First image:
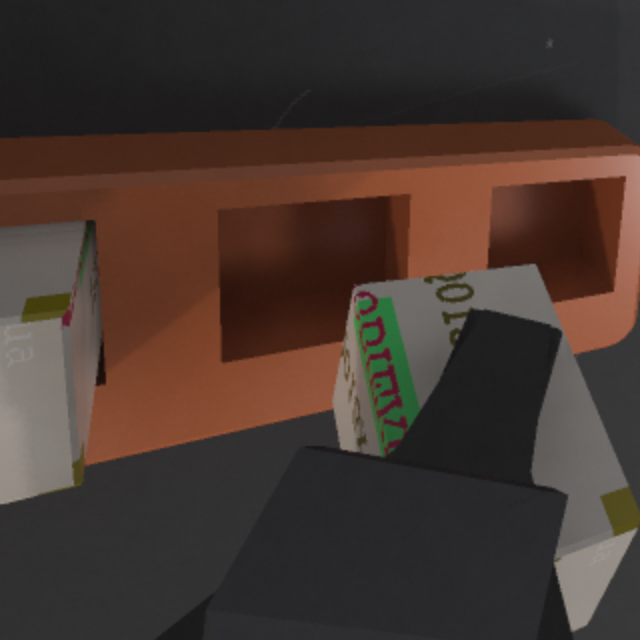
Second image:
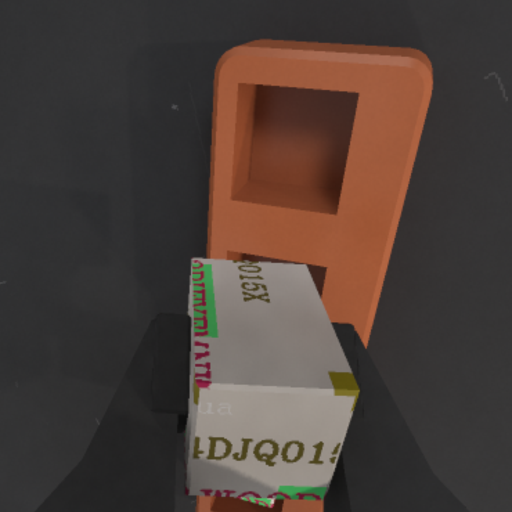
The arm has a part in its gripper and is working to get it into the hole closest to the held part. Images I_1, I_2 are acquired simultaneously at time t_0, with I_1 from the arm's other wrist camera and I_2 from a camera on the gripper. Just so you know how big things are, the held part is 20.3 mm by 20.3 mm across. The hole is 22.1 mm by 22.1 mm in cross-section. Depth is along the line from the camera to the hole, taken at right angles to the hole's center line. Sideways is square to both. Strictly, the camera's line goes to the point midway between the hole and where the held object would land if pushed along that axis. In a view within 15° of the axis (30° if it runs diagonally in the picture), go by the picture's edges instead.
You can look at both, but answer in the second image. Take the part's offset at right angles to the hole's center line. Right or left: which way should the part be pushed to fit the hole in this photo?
It should be pushed to the right.
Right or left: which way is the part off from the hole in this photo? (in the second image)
It's off to the left.
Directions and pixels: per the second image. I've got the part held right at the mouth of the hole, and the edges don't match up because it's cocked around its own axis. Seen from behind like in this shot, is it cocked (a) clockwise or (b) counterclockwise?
a
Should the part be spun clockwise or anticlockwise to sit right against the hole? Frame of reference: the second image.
anticlockwise
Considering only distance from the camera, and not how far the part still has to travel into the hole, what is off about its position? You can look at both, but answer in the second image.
It is too close to the camera
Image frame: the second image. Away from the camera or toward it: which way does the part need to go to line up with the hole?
away
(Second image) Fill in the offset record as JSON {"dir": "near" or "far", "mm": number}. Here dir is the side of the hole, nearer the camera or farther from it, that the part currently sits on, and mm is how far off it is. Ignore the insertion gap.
{"dir": "near", "mm": 9}
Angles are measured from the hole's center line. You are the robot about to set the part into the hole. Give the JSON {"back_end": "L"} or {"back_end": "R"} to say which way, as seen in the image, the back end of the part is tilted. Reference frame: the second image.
{"back_end": "R"}
